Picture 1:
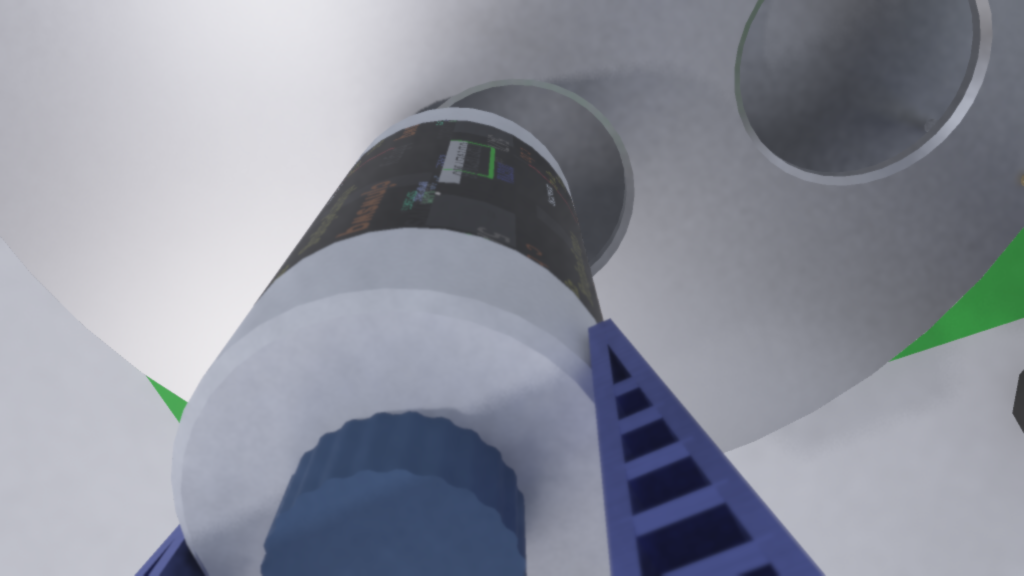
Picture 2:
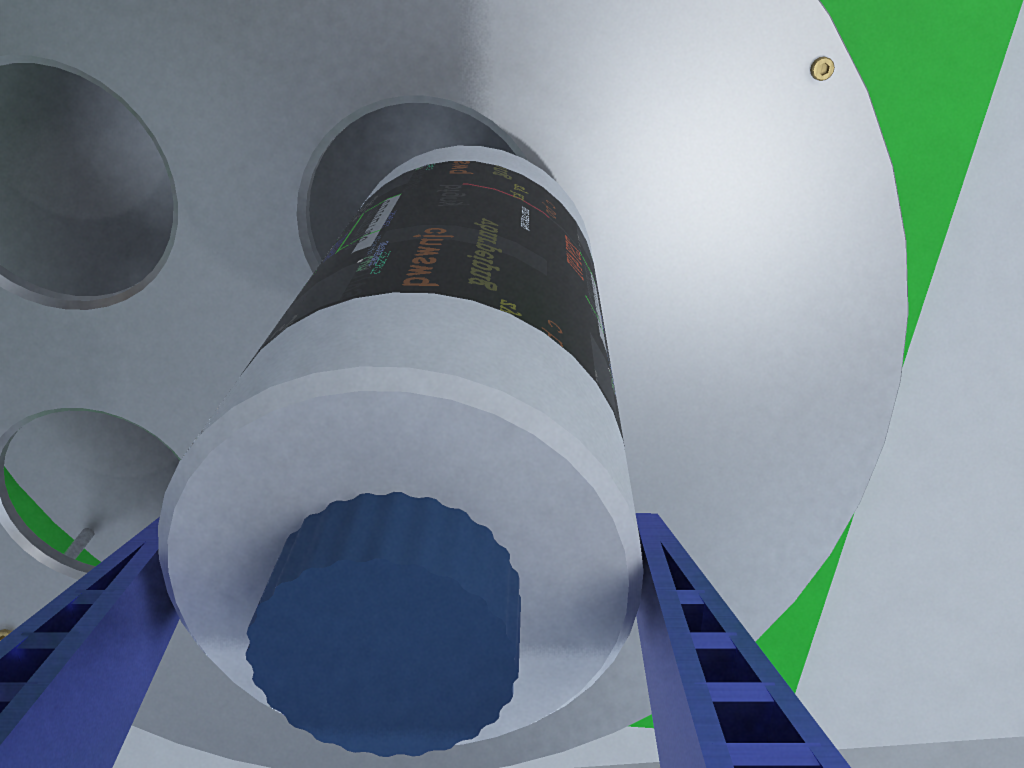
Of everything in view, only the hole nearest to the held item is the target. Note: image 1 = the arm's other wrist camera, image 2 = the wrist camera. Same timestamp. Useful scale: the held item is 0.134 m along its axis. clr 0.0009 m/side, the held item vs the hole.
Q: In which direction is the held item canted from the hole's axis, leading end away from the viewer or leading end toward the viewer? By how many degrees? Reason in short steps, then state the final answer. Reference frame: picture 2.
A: If it were straight, the held item would be seen about 18° from end-on
It's seen about 20° from end-on
Its rear end leans 20 - 18 = 2° away from the viewer, so its leading end points toward the viewer
=> Toward, 2°
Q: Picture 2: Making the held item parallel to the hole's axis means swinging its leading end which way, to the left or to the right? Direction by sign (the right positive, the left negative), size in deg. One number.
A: -1
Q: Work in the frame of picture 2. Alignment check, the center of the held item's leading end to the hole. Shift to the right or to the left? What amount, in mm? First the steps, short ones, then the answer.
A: Leading end at (471, 266), hole at (421, 226)
Gap along the axis ≈ 16.2 mm
Pushed straight in, it lands at (474, 248)
Its miss has a component of 57.2 px to the right
Scale that way ≈ 3.67 px/mm
Offset = 57.2 / 3.67 = 15.6 mm
=> Left, 15.6 mm
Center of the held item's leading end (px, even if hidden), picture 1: (458, 221)
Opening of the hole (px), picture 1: (516, 198)
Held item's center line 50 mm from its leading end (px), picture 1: (445, 295)
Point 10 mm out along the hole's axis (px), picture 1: (516, 210)
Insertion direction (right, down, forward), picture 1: [0.00, -0.43, 0.90]
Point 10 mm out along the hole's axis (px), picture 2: (417, 236)
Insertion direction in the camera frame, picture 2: [0.00, -0.43, 0.90]
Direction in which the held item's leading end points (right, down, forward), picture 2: [0.03, -0.47, 0.88]
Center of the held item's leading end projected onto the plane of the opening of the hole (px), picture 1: (462, 201)
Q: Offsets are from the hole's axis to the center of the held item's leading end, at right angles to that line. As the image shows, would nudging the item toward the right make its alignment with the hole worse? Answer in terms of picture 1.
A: No
